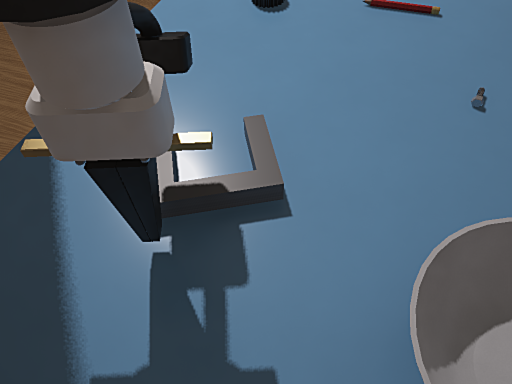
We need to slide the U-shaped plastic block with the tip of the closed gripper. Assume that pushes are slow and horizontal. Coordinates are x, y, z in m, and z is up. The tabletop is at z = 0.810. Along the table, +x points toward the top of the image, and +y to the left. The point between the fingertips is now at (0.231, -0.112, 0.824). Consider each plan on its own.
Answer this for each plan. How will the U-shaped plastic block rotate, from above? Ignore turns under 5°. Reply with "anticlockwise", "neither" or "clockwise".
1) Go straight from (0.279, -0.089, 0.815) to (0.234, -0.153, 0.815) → anticlockwise
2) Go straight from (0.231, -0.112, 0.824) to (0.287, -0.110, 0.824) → clockwise
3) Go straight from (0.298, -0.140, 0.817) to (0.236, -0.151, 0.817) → anticlockwise
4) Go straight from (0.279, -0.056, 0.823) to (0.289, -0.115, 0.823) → neither
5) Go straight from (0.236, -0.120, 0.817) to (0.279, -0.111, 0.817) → clockwise
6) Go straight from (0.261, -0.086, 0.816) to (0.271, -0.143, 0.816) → anticlockwise
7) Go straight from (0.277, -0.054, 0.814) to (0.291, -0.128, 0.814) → neither
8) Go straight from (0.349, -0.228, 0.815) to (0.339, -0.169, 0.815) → anticlockwise
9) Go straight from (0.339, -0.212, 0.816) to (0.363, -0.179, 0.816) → anticlockwise
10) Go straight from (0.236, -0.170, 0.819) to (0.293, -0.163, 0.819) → anticlockwise
